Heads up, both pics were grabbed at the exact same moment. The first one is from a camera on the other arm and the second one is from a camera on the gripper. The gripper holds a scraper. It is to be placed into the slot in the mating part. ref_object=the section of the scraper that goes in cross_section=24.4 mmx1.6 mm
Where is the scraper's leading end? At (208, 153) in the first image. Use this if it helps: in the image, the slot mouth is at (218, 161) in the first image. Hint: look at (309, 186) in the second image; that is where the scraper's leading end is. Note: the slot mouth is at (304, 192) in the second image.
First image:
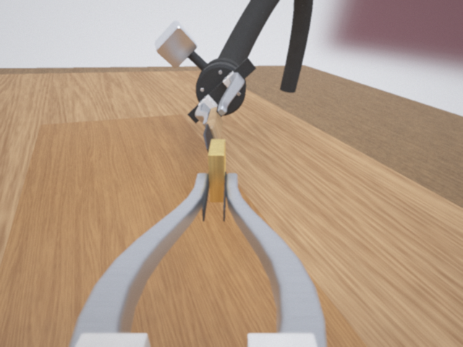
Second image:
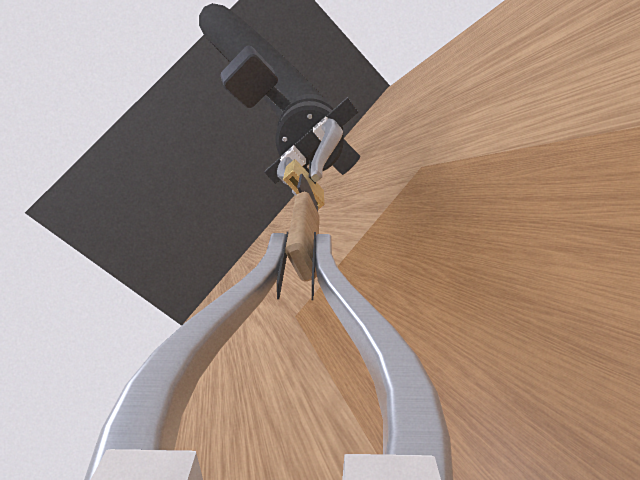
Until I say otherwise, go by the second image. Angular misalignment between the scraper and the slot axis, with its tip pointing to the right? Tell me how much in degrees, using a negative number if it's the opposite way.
1
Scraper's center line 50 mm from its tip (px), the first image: (213, 130)

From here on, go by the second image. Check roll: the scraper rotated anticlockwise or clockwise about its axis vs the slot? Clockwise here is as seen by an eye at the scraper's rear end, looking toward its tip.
Clockwise

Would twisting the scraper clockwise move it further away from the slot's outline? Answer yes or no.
Yes
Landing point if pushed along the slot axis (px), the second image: (309, 182)

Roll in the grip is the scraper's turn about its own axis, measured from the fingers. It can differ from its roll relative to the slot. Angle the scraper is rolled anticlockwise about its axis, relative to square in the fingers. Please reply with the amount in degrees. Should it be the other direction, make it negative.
24
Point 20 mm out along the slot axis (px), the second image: (303, 204)
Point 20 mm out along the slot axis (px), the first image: (219, 150)
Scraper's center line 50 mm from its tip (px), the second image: (306, 219)
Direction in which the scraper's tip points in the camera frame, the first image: [-0.01, 0.48, -0.88]
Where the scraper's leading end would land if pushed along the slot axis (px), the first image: (208, 157)

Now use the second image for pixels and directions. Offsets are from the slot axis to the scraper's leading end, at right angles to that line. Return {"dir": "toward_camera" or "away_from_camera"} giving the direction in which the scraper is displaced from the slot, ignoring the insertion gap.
{"dir": "toward_camera"}

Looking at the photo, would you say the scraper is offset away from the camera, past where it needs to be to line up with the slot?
No
